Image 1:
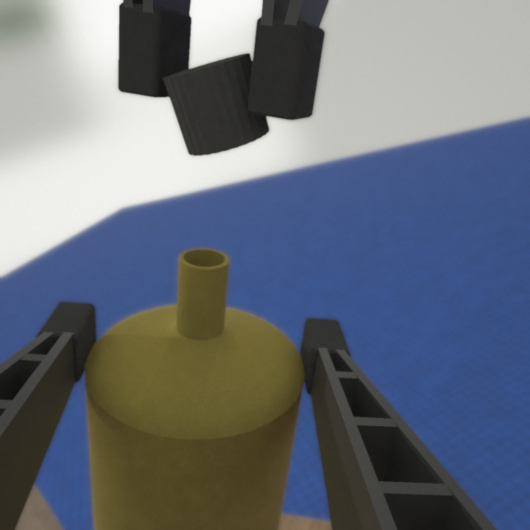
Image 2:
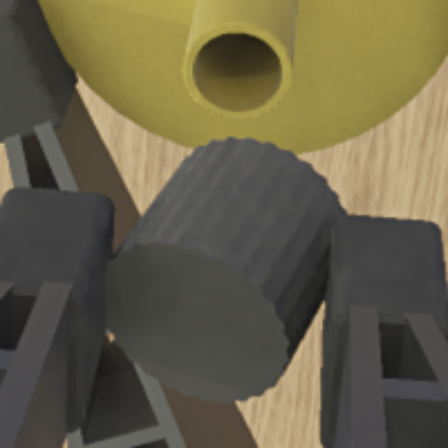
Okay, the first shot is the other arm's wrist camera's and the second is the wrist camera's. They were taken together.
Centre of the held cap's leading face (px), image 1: x=228, y=141
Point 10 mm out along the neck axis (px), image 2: x=230, y=120
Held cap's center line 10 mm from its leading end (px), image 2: x=212, y=291
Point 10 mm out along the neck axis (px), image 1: x=206, y=214
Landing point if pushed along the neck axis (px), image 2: x=275, y=77
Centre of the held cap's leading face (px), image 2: x=261, y=215
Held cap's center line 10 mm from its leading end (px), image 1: x=213, y=88
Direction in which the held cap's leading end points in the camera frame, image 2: [0.31, -0.51, 0.80]
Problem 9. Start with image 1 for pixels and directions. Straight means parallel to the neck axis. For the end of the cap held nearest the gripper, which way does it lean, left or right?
left
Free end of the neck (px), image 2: x=237, y=72
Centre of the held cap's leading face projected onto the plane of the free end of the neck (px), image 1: x=219, y=262
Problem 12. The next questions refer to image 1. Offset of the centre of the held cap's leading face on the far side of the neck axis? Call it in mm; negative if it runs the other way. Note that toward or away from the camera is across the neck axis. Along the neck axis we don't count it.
-2
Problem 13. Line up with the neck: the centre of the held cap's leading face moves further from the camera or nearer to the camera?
Further
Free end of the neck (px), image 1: x=204, y=257
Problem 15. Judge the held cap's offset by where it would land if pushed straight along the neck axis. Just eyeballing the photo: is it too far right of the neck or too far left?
It's too far right.
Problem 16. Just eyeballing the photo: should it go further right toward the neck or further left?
It should go further left.
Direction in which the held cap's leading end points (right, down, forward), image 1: [0.26, 0.87, 0.43]
